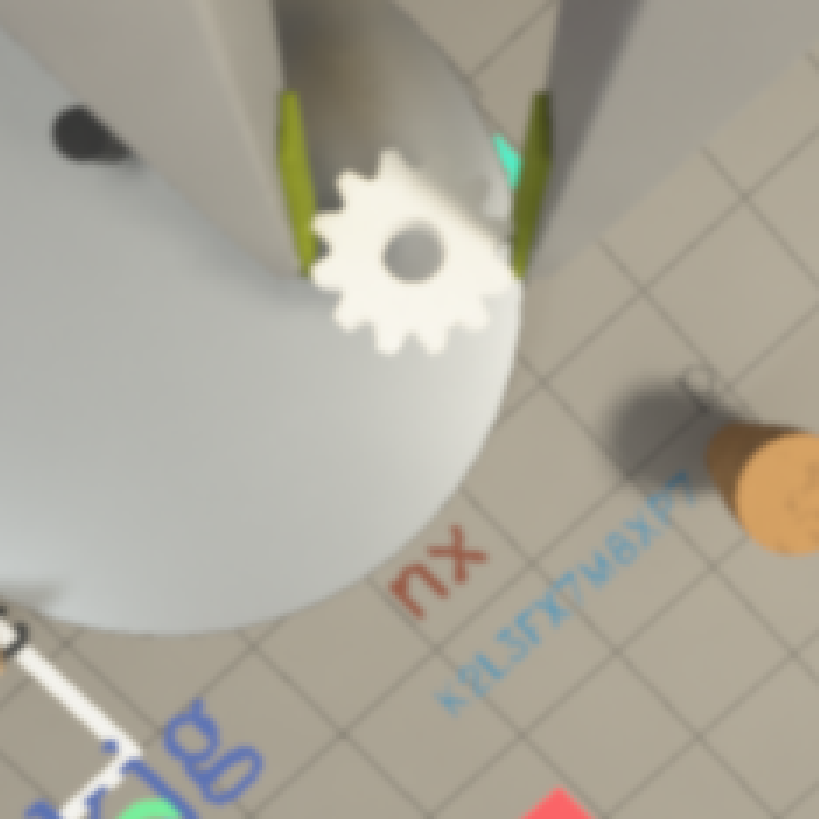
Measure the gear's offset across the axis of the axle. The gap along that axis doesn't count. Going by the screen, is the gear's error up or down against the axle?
The error is down on the screen.

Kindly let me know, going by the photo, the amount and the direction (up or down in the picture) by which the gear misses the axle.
Down, 17.8 mm

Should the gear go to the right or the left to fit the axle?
It should go to the left.

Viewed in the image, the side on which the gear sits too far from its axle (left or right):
Right

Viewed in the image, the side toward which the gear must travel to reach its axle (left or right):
Left

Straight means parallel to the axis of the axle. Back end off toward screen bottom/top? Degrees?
Toward screen top, 9°
